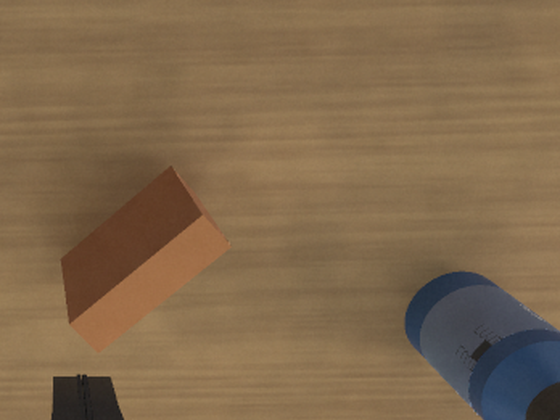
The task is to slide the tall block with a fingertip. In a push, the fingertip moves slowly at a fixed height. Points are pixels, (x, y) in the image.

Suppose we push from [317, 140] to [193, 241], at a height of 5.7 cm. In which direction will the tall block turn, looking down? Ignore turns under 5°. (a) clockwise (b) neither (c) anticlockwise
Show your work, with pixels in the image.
In the image, it goes mostly left.
The center of mass is at [136, 253]. Projected to the push's height, it's at [146, 279].
The push's line passes through the center of mass.
Pushing left, through the center of mass, slides it with almost no turn.
Answer: b
